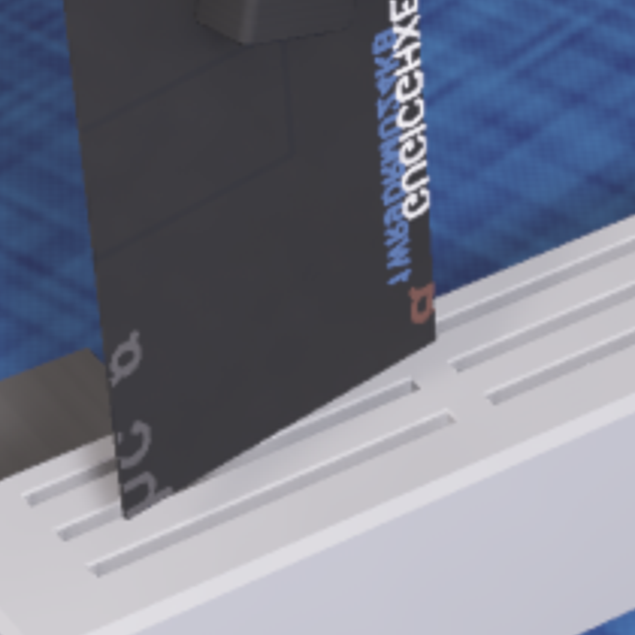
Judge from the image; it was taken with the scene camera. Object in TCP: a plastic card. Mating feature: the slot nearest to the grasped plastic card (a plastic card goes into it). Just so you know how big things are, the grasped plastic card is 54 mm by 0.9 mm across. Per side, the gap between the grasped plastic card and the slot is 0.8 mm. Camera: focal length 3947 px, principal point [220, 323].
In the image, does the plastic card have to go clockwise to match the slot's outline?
Yes.
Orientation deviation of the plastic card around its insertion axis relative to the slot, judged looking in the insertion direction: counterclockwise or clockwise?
counterclockwise
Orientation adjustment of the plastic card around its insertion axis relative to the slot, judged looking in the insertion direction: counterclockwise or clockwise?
clockwise
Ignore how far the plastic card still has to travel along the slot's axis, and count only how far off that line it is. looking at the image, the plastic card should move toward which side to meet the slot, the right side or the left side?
the left side
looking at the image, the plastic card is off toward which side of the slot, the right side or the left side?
the right side
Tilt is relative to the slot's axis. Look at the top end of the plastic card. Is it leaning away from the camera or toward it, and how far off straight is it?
Away from the camera, 2 degrees
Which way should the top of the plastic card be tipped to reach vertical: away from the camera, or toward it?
toward
